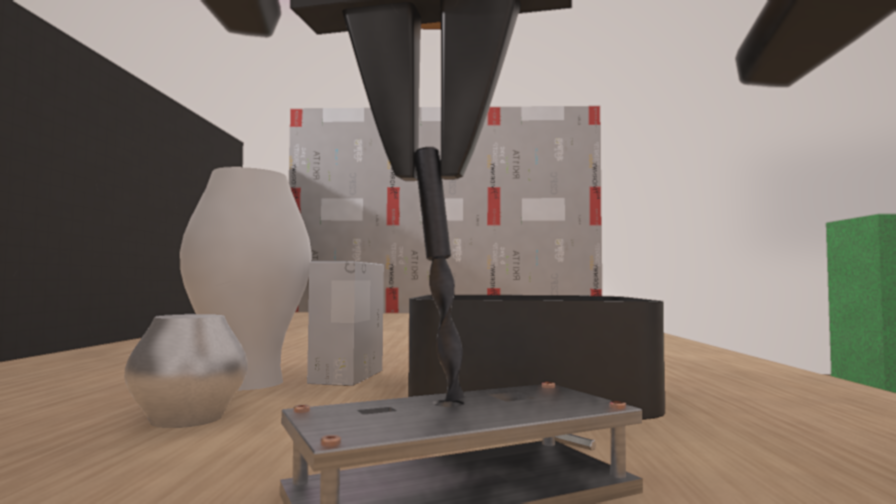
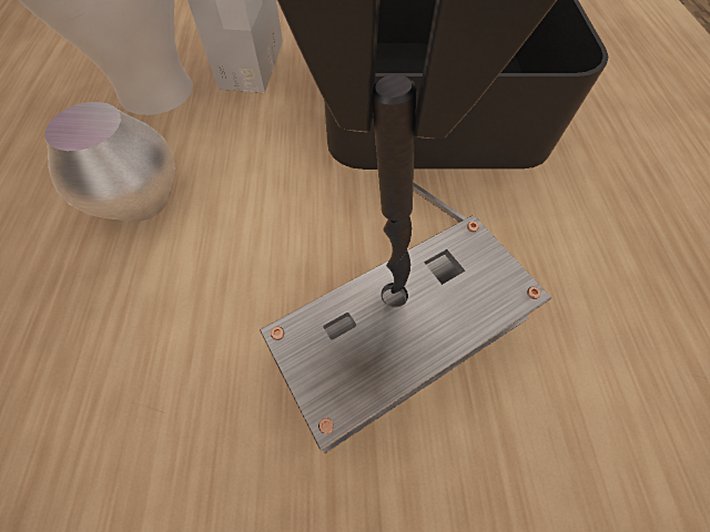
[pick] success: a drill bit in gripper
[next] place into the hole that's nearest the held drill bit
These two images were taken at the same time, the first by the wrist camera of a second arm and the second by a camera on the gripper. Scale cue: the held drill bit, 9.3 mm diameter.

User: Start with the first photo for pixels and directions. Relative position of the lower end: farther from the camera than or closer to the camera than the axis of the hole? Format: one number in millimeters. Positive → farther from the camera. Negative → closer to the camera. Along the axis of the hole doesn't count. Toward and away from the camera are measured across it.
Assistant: 3.8

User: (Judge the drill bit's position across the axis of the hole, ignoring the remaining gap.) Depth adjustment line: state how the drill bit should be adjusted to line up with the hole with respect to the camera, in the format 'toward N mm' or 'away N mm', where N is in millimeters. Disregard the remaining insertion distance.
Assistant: toward 3.8 mm

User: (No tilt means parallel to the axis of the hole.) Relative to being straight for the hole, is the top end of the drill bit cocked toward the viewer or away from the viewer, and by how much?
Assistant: Away from the viewer, 2°

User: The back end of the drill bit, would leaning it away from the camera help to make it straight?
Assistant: No

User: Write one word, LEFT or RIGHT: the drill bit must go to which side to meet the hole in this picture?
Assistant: LEFT

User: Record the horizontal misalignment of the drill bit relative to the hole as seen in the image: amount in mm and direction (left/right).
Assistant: 2.3 mm right
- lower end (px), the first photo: [455, 399]
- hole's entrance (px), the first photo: [448, 403]
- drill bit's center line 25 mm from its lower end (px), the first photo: [446, 328]
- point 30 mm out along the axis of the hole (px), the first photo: [448, 316]
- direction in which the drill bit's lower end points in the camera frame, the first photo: [0.11, 0.99, -0.08]
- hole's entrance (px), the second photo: [394, 294]
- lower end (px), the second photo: [398, 285]
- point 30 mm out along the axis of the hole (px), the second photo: [403, 258]
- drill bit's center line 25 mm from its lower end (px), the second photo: [398, 254]
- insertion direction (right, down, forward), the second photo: [-0.01, 0.48, 0.87]
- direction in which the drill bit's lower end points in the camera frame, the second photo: [0.11, 0.50, 0.86]
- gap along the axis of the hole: 0.5 mm
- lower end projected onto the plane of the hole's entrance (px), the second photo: [398, 286]
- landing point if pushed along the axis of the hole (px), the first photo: [455, 400]
